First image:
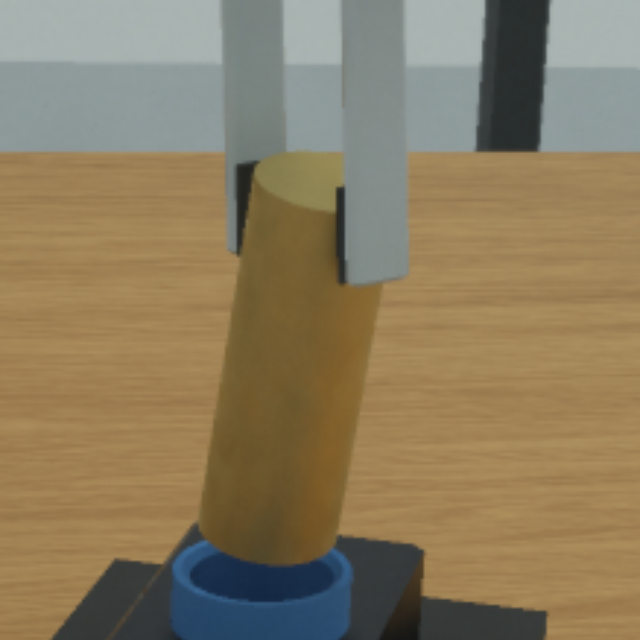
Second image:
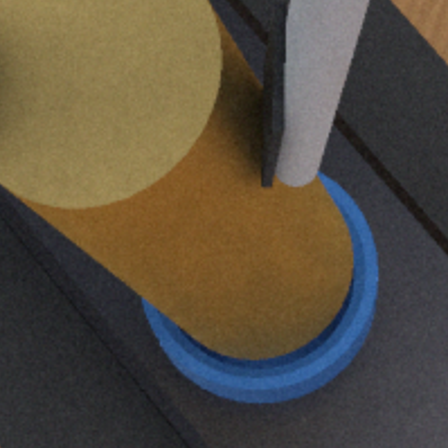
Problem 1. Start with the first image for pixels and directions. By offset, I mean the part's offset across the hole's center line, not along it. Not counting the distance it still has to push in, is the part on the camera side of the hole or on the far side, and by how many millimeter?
On the far side, 0.9 mm.

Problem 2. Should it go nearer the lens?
Yes

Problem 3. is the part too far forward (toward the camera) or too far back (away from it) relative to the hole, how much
too far back, 0.9 mm

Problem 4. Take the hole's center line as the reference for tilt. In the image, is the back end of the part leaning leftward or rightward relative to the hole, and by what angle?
Rightward, 6°

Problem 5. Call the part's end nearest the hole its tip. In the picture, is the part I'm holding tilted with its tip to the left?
Yes

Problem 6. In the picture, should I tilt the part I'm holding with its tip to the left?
No

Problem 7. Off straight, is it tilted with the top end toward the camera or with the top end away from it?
Top toward

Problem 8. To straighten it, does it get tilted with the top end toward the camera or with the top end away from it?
Top away
